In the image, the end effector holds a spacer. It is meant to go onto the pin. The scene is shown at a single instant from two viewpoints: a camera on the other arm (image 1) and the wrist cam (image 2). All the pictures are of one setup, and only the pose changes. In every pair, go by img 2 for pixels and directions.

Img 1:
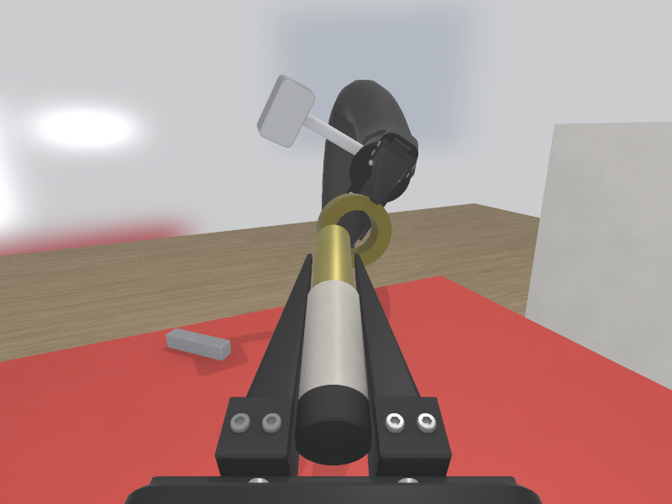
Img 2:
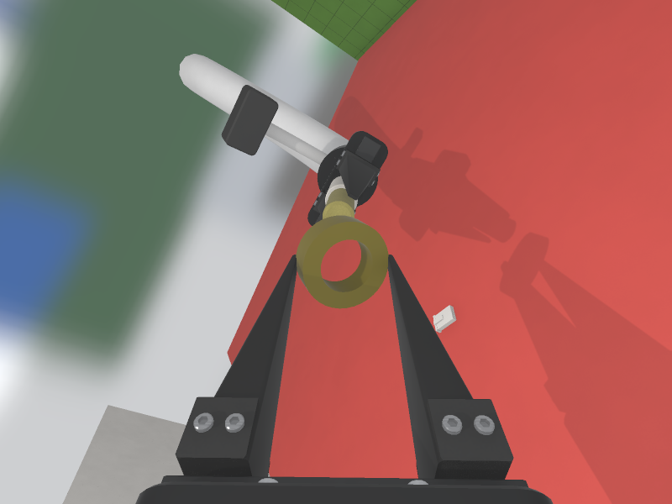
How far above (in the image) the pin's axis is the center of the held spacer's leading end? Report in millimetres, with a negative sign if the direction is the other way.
-16
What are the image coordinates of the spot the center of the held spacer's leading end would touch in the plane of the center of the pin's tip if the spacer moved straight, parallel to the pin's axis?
(338, 245)
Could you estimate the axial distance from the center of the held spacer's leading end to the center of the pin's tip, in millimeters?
21 mm

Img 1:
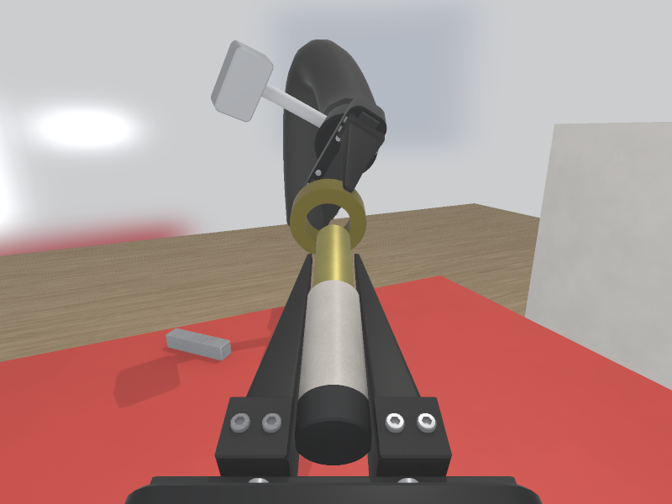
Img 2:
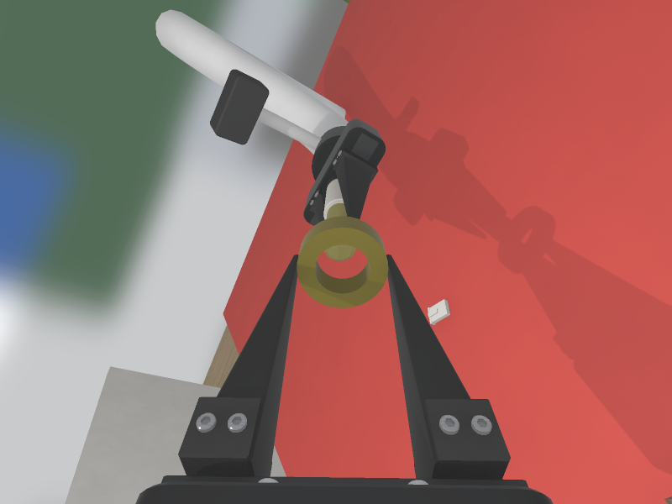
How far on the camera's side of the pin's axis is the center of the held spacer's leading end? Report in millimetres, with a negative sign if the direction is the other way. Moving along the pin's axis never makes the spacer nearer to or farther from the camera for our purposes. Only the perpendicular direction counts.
+3
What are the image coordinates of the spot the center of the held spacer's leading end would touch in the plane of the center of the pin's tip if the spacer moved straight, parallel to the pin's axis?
(342, 244)
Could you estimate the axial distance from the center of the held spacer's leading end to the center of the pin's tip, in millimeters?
15 mm

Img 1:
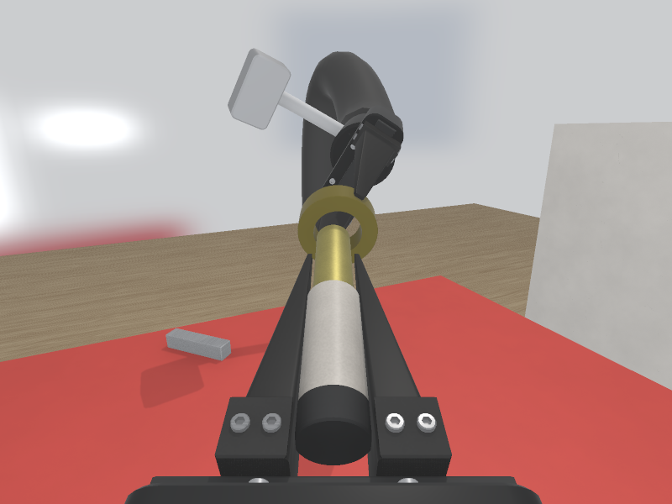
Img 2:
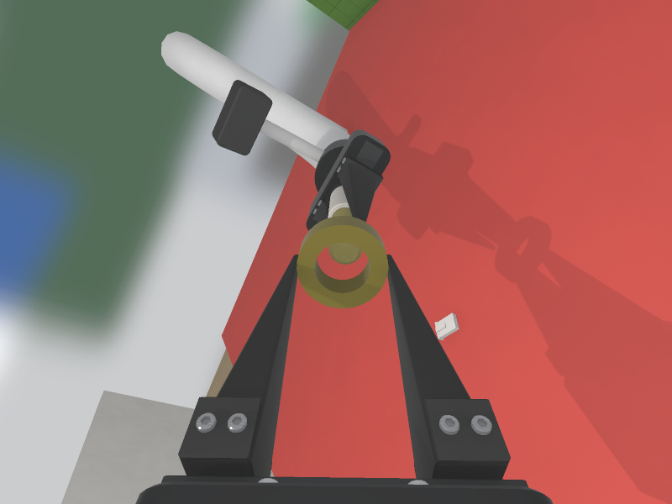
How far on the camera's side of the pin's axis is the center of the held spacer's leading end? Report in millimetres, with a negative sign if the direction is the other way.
-2
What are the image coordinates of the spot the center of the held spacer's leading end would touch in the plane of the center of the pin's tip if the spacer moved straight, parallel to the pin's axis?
(342, 253)
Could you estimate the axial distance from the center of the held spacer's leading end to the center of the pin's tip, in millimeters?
4 mm
